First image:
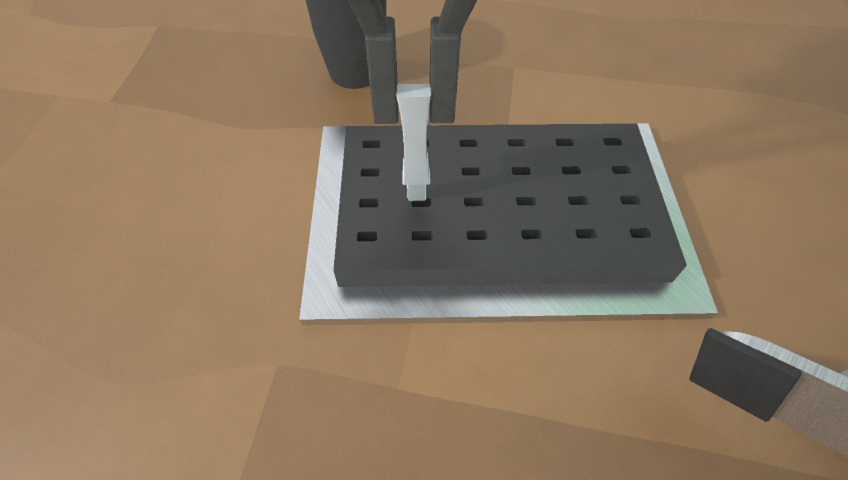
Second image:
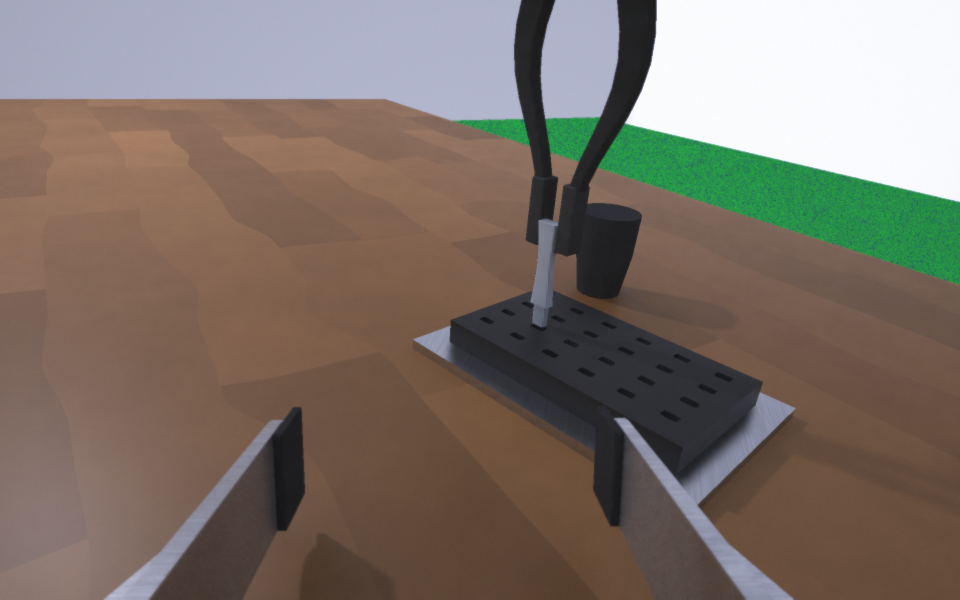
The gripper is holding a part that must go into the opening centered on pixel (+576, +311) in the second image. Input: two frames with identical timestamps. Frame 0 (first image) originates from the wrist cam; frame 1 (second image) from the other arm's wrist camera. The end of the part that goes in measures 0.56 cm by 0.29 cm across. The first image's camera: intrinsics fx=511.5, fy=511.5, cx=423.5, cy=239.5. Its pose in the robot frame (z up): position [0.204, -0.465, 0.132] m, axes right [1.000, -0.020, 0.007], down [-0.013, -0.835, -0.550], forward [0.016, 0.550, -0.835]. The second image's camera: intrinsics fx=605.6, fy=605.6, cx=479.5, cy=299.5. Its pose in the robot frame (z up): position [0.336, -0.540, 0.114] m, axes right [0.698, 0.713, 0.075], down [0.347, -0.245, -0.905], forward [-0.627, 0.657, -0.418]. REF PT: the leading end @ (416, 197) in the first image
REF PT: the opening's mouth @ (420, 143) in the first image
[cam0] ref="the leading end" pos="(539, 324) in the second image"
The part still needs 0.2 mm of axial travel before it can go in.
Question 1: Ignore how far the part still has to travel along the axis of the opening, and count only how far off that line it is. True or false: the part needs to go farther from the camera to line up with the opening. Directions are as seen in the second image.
True

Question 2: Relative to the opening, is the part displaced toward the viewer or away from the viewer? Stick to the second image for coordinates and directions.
Toward the viewer

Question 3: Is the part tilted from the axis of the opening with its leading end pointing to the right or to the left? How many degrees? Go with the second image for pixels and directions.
Right, 1°

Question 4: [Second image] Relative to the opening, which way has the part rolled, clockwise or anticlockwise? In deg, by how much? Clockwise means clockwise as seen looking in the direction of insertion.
0°

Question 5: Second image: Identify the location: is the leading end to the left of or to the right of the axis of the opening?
Left
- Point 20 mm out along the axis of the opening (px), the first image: (420, 97)
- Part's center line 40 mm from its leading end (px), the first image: (413, 97)
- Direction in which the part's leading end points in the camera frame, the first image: [0.01, 0.54, 0.84]
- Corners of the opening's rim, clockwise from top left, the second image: (568, 309), (573, 307), (585, 312), (580, 314)
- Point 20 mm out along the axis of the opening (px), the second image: (583, 267)
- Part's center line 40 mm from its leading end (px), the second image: (549, 228)
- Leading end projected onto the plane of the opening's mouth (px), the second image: (539, 324)
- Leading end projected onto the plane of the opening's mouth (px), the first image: (416, 197)

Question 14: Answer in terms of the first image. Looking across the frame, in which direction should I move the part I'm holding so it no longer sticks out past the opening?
To the right.

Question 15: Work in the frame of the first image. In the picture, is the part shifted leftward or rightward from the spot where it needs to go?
It's shifted leftward.
